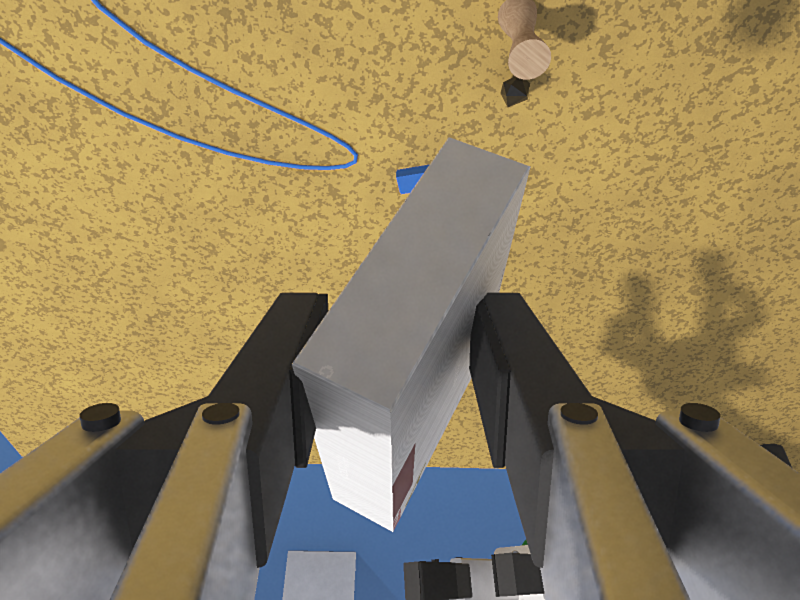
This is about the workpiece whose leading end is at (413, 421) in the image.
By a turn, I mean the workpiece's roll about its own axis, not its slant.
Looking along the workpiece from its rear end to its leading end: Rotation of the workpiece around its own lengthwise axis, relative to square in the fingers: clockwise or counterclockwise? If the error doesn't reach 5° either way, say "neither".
Clockwise
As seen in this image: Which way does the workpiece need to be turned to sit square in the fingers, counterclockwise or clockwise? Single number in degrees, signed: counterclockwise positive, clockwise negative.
28
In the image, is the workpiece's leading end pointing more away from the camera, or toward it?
Away
